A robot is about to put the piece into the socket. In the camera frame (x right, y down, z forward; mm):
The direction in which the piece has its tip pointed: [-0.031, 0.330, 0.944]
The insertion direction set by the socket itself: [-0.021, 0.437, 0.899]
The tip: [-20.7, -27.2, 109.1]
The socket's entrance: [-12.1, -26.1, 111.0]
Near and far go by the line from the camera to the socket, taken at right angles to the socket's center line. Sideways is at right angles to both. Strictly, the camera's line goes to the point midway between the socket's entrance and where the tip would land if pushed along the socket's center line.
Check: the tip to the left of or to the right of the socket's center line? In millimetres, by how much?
Left, 8 mm

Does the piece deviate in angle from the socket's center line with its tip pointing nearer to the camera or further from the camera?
Further

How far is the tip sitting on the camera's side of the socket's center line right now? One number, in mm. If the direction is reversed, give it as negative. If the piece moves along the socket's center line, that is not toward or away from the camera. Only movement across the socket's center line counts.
-2
